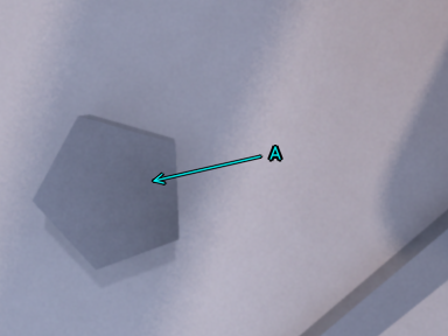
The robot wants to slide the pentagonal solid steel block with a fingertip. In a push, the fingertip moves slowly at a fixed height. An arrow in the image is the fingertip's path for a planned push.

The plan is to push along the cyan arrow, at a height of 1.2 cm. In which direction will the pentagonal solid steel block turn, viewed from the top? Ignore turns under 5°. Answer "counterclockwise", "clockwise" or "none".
none
